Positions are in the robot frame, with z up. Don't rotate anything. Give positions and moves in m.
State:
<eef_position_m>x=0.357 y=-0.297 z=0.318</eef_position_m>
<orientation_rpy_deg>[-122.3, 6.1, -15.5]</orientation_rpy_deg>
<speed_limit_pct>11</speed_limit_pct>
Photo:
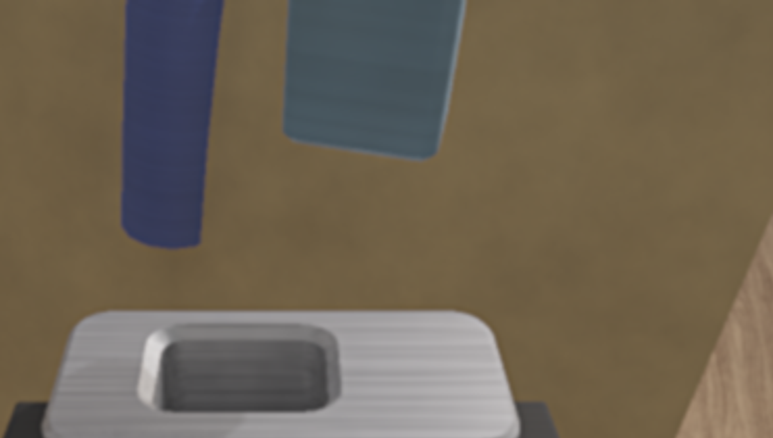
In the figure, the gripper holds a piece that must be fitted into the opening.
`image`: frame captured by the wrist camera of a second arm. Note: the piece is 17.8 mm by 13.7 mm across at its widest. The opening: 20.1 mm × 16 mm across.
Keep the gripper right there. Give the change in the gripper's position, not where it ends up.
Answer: x=0.000 y=0.000 z=0.000
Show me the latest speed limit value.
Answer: 11%
